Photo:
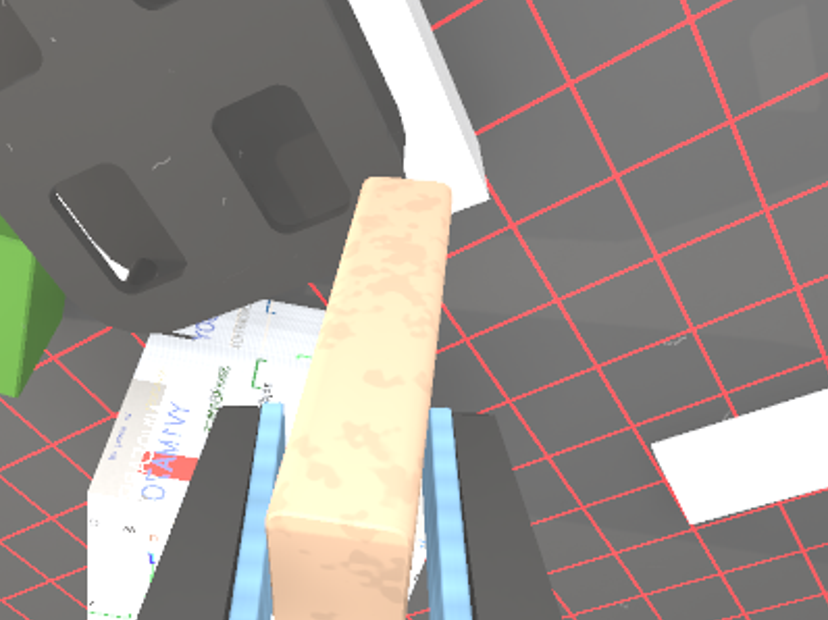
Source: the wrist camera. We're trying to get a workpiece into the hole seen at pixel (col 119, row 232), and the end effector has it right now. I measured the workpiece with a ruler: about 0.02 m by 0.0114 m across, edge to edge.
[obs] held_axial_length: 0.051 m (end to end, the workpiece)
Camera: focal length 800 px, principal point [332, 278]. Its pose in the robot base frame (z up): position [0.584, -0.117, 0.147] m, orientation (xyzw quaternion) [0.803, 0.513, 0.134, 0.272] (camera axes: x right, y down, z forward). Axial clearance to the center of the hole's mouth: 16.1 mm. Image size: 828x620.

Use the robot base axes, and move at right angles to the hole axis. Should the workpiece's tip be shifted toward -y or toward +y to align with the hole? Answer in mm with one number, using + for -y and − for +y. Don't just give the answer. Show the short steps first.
Move to the right ≈ -39.6 mm, along [0.68, 0.74, 0.00]
Move away from the viewer ≈ 22.1 mm, along [0.74, -0.68, 0.00]
y: -39.6 × 0.74 + 22.1 × -0.68 = -44.3 mm
=> +44.3
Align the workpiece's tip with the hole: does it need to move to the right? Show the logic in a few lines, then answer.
Tip at [404, 243], hole at [119, 232]
Gap along the axis ≈ 16.1 mm
Pushed straight in, it lands at [403, 185]
Its miss has a component of 259.9 px to the right
Scale that way ≈ 6.56 px/mm
Offset = 259.9 / 6.56 = 39.6 mm
=> No
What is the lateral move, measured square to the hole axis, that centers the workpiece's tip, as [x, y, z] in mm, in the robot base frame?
[-10.5, -44.1, 0.0]
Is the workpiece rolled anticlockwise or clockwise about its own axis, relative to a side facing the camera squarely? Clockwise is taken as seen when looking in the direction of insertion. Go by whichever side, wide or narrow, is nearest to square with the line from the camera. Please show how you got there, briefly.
Across its tip, its midline runs from [361, 239] to [447, 248]
Square to the camera, that would run from [361, 236] to [446, 251]
So it's rolled about 6° anticlockwise
=> Anticlockwise
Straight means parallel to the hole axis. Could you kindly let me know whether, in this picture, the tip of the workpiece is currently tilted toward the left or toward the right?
The tip is tilted toward the right.
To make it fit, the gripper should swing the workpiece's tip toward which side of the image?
Left
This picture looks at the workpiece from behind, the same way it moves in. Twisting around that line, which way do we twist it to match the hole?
Counterclockwise.
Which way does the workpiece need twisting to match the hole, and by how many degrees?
Counterclockwise, 26°
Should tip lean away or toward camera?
away
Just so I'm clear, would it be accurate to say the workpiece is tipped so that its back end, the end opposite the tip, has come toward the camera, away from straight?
No
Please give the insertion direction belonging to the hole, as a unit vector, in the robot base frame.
[0.00, 0.00, -1.00]
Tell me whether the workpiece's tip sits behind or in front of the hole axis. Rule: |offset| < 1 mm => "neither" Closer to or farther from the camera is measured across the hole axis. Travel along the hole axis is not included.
In front
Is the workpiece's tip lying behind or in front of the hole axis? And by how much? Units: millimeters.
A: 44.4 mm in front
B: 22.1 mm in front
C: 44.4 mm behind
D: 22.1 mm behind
B
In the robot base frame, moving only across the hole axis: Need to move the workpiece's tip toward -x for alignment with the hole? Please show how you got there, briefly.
Move to the right ≈ -39.6 mm, along [0.68, 0.74, 0.00]
Move away from the viewer ≈ 22.1 mm, along [0.74, -0.68, 0.00]
x: -39.6 × 0.68 + 22.1 × 0.74 = -10.6 mm
=> Yes
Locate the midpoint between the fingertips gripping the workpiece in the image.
[355, 438]
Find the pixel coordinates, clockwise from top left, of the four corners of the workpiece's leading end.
[362, 174], [454, 182], [441, 307], [360, 298]
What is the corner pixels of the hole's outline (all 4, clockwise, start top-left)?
[40, 190], [115, 156], [194, 271], [123, 299]
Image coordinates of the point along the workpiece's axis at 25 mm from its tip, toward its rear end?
[379, 375]
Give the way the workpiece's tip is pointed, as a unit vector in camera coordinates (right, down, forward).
[0.18, -0.60, 0.78]
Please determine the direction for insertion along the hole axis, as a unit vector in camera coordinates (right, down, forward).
[0.06, -0.57, 0.82]
